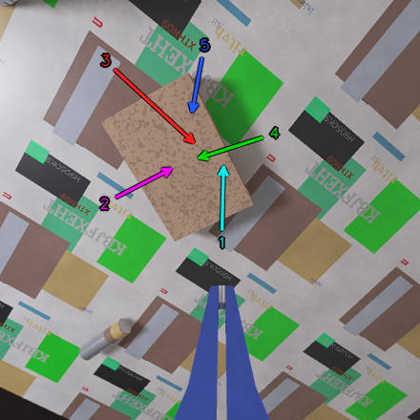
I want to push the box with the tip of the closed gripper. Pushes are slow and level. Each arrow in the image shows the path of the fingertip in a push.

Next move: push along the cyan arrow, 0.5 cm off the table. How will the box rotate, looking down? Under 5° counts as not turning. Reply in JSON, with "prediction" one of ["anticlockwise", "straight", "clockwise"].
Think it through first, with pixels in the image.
The push goes from [222, 229] to [223, 167].
In the image, it goes mostly up.
The center of mass is at [182, 162].
The push's line passes right of the center of mass.
Pushing up, right of the center of mass, turns it counterclockwise.
Answer: {"prediction": "anticlockwise"}
